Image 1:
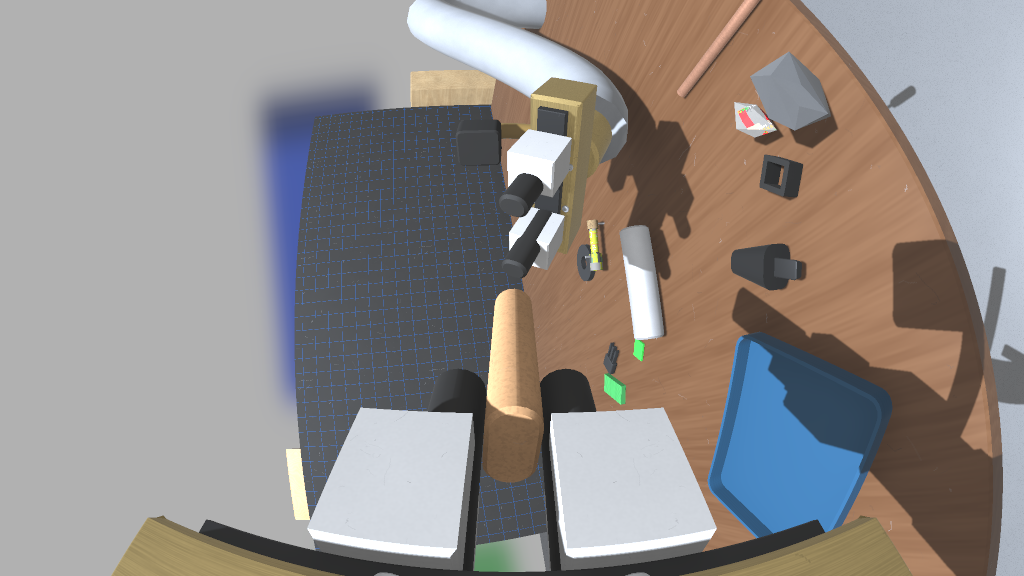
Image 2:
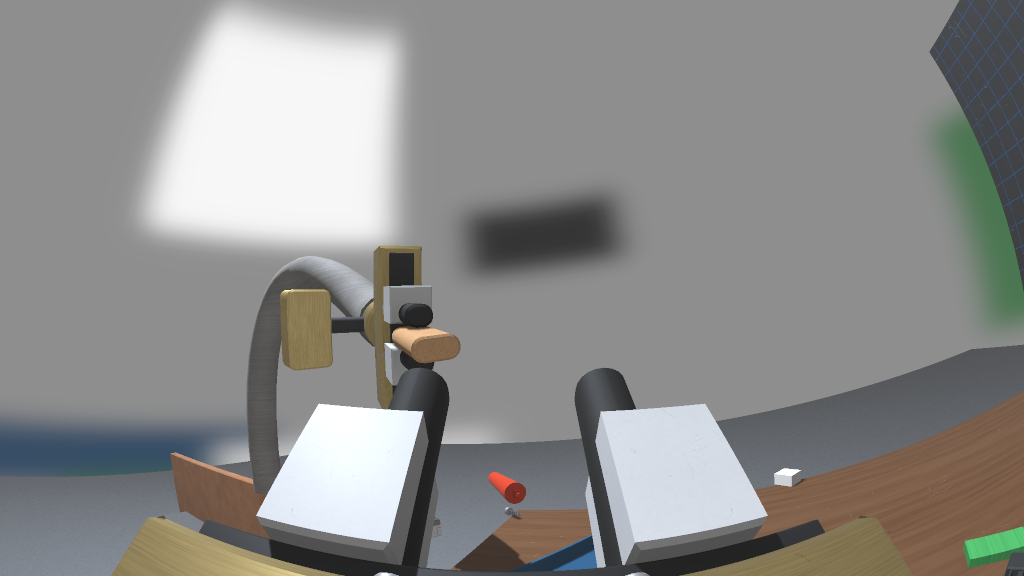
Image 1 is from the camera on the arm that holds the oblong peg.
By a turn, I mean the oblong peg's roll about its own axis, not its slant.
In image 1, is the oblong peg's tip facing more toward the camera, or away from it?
away
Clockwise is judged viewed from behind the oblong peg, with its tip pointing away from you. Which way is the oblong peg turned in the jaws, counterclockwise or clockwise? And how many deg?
clockwise, 5 deg
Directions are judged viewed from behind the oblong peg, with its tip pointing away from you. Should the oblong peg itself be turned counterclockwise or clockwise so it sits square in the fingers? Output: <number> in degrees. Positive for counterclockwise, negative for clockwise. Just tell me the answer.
5
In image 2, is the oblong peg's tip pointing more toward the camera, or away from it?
toward
